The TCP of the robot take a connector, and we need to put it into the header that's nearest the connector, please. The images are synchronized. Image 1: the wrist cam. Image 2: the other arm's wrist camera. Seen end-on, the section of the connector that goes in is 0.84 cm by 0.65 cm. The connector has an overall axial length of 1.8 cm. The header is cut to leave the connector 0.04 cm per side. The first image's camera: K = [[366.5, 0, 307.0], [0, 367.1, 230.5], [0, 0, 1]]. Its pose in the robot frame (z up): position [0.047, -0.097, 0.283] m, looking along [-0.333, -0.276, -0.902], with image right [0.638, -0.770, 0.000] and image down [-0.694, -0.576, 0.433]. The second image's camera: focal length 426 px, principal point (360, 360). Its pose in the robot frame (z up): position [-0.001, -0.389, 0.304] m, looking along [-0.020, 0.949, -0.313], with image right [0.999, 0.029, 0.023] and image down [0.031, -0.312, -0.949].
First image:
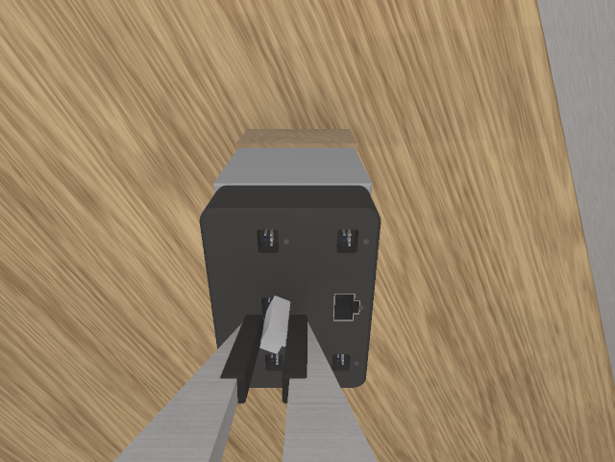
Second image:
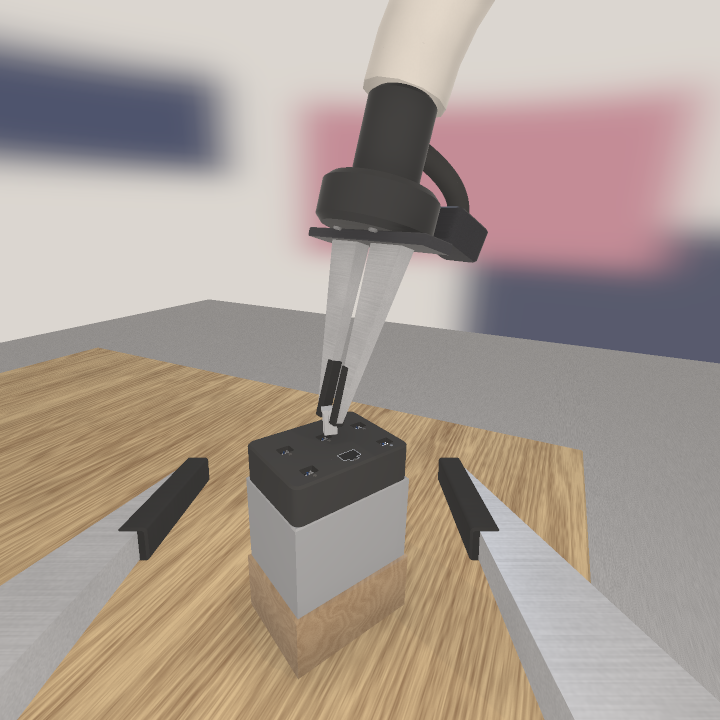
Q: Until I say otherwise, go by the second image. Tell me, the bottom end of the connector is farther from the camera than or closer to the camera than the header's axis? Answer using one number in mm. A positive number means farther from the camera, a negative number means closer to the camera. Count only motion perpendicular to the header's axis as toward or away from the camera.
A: -1
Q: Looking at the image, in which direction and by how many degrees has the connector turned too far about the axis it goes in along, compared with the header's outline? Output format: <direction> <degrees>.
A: clockwise 24.7
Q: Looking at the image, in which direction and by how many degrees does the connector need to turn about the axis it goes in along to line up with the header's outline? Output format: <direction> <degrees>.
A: counterclockwise 24.7
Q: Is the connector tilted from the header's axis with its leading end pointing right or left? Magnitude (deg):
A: Right, 2.0°
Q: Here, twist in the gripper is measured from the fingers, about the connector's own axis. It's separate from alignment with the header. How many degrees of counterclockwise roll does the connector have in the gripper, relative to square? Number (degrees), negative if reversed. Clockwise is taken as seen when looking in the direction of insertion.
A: -24.6
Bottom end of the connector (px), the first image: (278, 306)
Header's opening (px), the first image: (271, 307)
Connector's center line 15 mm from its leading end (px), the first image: (273, 334)
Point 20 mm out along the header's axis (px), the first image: (266, 344)
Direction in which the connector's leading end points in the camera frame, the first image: [0.03, -0.45, 0.89]
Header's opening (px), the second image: (323, 436)
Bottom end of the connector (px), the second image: (330, 432)
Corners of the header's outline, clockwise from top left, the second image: (314, 436), (326, 432), (332, 437), (320, 441)
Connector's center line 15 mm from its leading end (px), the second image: (329, 411)
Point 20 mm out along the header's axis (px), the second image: (323, 408)
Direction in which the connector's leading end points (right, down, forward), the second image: [0.01, 0.95, 0.30]
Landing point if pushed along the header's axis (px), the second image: (330, 437)
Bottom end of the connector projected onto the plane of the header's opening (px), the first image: (279, 300)
